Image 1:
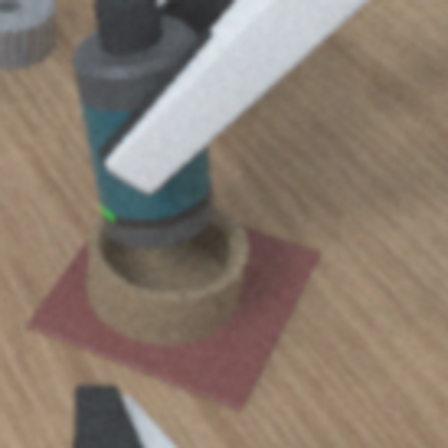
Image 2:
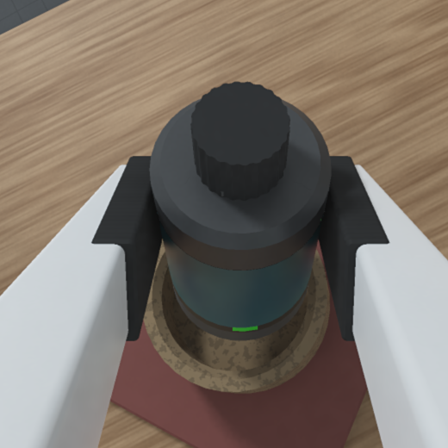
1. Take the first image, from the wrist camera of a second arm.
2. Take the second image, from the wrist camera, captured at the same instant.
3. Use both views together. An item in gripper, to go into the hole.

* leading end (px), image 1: [159, 220]
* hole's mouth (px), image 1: [167, 242]
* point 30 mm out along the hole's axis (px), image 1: [177, 160]
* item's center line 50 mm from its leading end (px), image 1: [134, 59]
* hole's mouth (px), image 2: [232, 291]
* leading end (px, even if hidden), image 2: [240, 275]
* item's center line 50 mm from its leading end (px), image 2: [240, 173]
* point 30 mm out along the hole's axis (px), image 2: [210, 270]
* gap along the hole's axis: 6.2 mm
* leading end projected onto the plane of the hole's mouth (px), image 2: [244, 279]
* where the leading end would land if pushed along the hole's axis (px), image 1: [157, 236]

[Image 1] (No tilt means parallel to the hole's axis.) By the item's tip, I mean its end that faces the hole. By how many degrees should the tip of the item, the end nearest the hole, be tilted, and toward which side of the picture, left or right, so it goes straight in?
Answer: 12° to the left

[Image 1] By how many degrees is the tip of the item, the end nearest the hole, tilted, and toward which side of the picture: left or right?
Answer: 12° to the right

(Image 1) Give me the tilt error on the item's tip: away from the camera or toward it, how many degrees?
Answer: Toward the camera, 7°

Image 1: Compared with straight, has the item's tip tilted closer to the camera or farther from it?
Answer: Closer to the camera.

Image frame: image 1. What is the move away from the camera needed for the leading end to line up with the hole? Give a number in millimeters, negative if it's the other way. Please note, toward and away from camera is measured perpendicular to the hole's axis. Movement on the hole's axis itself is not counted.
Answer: -2.4

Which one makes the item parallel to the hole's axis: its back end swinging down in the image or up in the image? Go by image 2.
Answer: down
